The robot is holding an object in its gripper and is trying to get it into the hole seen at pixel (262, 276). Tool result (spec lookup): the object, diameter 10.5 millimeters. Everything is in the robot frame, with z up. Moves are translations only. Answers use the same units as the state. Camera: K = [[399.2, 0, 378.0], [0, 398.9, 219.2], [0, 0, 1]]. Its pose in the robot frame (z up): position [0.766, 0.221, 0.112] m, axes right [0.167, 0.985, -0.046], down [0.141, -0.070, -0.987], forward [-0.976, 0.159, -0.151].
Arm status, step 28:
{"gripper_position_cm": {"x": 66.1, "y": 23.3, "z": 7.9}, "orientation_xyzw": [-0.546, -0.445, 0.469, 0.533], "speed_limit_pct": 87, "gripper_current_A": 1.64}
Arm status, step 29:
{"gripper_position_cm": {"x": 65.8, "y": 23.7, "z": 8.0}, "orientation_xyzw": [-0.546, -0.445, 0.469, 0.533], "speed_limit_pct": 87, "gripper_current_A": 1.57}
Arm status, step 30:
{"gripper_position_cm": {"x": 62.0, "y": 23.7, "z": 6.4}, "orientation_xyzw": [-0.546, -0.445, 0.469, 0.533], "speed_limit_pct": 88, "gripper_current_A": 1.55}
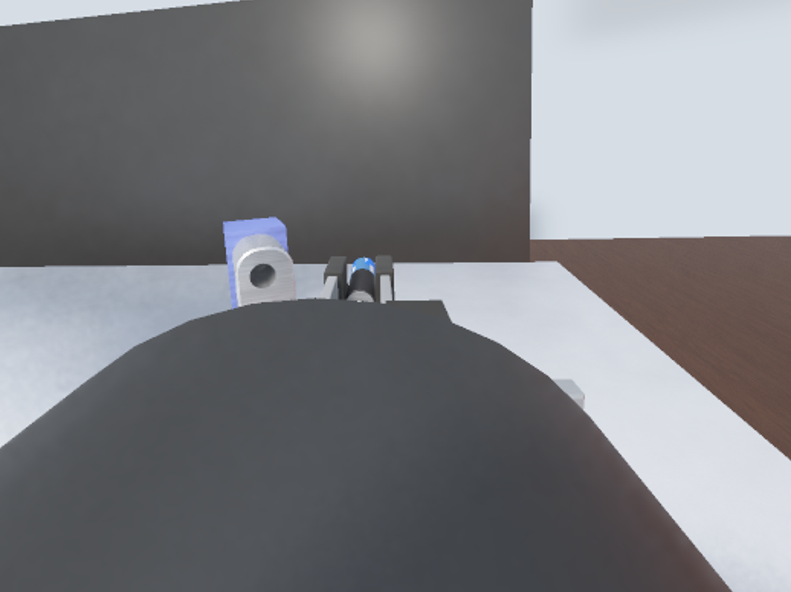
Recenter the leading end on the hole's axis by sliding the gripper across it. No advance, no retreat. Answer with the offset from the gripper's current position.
{"x": 0.9, "y": -4.2, "z": 0.1}
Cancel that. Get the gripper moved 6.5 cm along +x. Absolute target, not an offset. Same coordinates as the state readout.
{"x": 68.5, "y": 23.7, "z": 6.4}
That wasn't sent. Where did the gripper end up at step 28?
{"x": 66.1, "y": 23.3, "z": 7.9}
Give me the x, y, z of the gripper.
{"x": 62.0, "y": 23.7, "z": 6.4}
